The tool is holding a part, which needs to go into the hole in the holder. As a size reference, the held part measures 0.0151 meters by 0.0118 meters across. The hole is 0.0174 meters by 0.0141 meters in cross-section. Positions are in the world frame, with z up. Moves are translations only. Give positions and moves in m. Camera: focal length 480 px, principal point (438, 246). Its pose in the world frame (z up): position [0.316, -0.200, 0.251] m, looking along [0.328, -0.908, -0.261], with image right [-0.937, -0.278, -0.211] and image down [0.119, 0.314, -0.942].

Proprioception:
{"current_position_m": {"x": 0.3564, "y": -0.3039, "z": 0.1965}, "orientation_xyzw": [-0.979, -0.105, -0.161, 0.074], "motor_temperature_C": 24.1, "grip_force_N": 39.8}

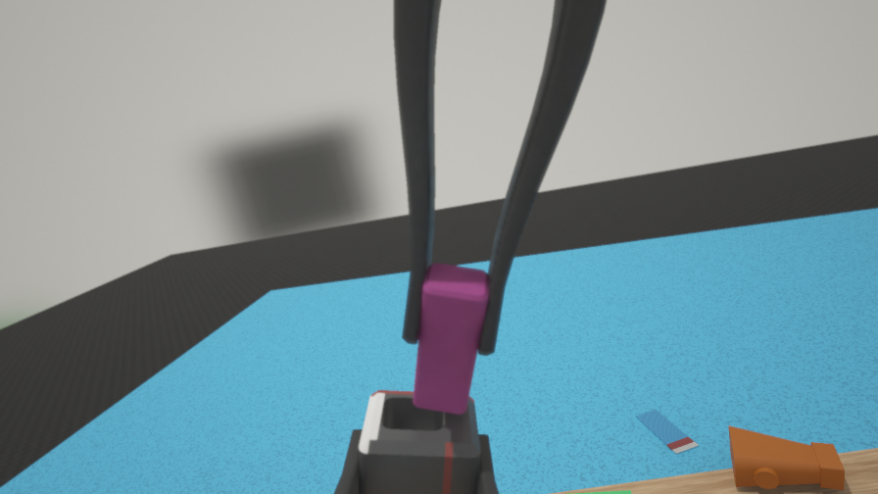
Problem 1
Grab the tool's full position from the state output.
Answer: {"x": 0.3564, "y": -0.3039, "z": 0.1965}
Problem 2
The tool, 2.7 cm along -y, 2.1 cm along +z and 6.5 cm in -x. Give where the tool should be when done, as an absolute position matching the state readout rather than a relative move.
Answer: {"x": 0.2914, "y": -0.3309, "z": 0.2175}
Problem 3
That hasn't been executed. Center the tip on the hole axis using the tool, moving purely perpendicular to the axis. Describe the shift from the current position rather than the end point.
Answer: {"x": 0.0055, "y": 0.0070, "z": 0.0018}
